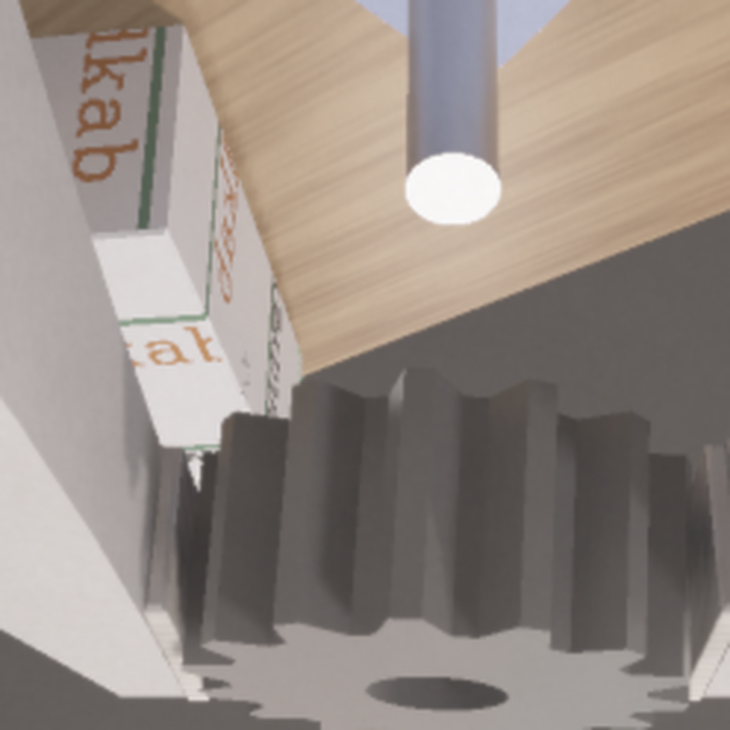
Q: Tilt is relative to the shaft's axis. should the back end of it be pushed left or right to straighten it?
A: right
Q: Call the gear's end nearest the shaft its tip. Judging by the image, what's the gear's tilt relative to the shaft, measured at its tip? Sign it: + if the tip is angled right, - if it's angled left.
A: 3°
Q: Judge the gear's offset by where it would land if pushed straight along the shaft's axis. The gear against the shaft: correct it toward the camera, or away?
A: away
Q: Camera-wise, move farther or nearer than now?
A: Farther
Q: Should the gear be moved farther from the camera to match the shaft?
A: Yes
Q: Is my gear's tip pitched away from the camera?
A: No.
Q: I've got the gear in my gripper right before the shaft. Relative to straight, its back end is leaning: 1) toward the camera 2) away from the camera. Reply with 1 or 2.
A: 2
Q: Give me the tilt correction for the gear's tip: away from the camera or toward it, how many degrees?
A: Away from the camera, 6°
